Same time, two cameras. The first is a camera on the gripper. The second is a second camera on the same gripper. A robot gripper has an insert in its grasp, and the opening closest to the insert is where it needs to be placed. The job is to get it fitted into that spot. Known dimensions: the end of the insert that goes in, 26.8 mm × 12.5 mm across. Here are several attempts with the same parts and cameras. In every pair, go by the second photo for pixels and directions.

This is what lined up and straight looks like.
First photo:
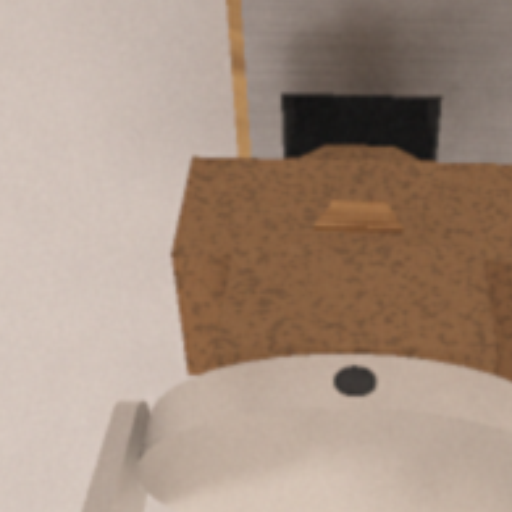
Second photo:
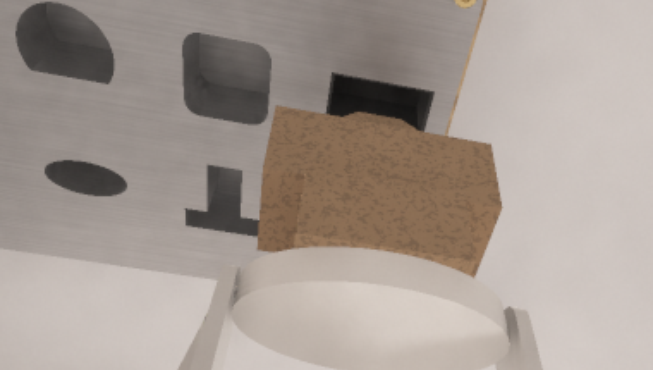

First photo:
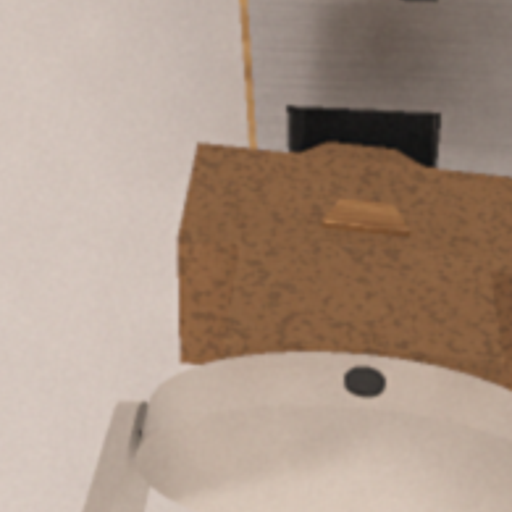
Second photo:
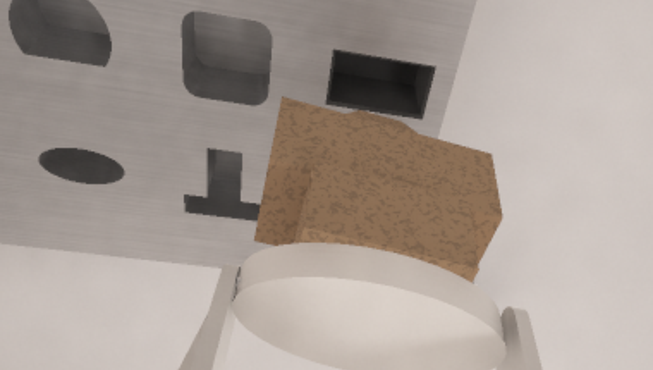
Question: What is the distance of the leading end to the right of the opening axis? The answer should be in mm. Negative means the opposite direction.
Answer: -2

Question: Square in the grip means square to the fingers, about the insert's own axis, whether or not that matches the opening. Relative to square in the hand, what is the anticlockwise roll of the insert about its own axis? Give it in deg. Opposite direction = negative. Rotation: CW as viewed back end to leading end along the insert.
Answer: -5

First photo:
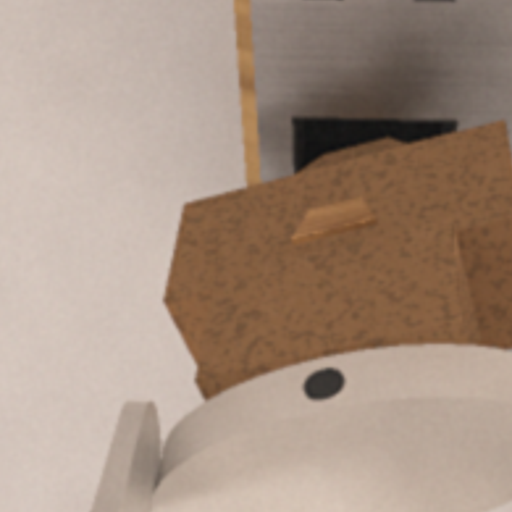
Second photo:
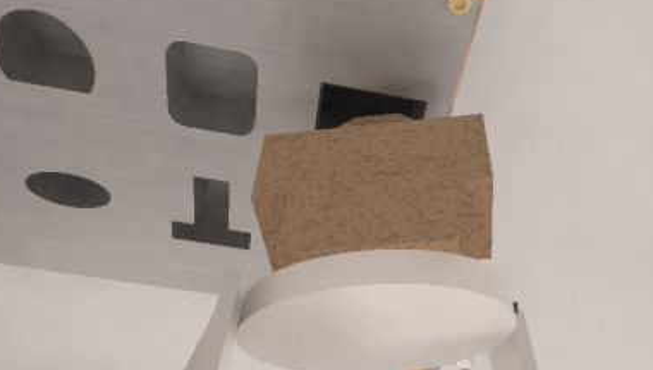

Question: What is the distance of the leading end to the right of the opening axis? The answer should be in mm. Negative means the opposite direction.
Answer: 3

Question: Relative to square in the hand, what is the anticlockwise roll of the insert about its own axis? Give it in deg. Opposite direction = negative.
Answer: 17
